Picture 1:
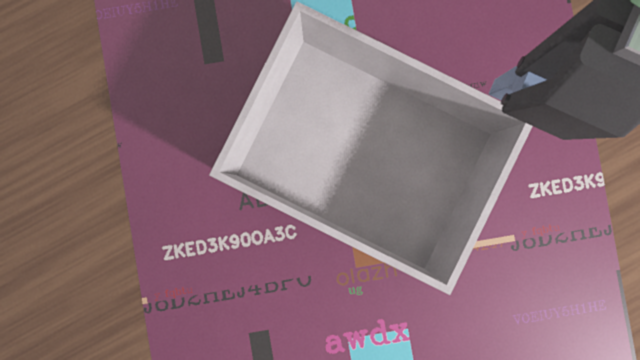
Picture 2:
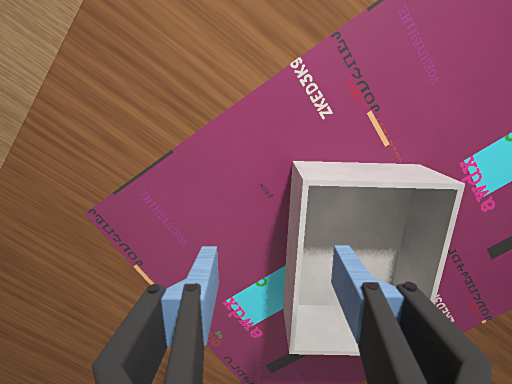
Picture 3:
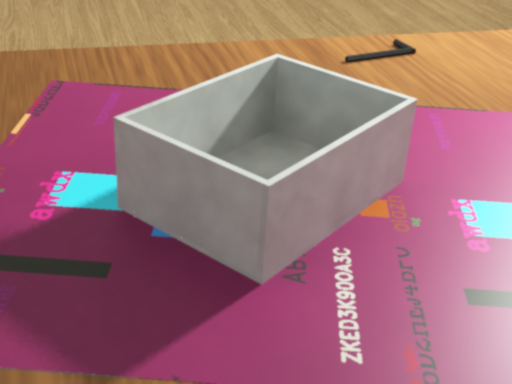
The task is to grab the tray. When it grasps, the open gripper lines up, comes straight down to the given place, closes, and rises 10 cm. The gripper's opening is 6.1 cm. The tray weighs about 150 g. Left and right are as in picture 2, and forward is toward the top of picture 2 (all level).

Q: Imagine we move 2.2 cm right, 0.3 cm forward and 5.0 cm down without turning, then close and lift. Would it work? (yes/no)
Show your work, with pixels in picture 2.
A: Open fingertips: [257, 221] and [346, 221]
Their height above the table: 6.4 cm
Way in: clear.
Between the pads: nothing. They close 0.5 cm short of it.
Answer: no
